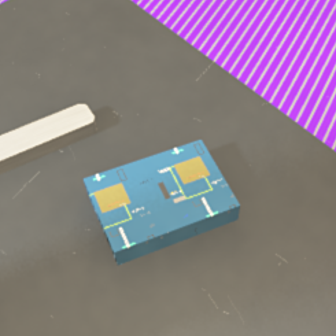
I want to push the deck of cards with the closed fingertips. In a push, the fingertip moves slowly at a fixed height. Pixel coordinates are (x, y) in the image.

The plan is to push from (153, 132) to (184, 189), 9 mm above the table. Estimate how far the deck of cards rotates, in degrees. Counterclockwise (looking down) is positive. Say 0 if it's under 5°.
-30
